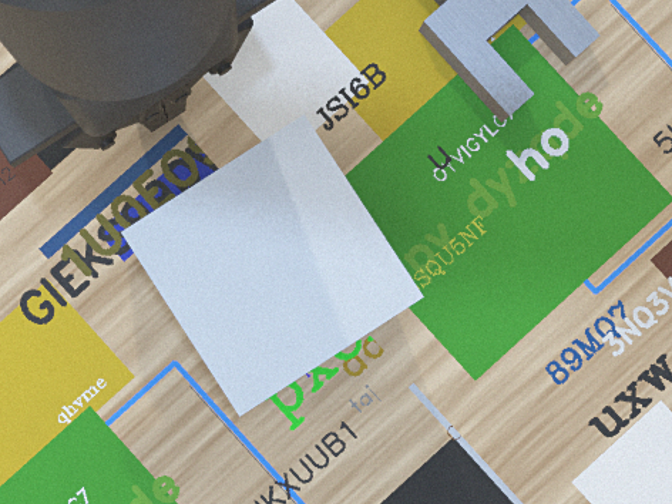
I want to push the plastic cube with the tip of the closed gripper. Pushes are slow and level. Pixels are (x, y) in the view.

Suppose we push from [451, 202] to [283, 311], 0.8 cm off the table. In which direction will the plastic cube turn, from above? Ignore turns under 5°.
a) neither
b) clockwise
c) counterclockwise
b

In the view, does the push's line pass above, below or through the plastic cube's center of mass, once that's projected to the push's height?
Below it

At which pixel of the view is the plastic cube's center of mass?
[269, 271]

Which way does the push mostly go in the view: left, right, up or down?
left
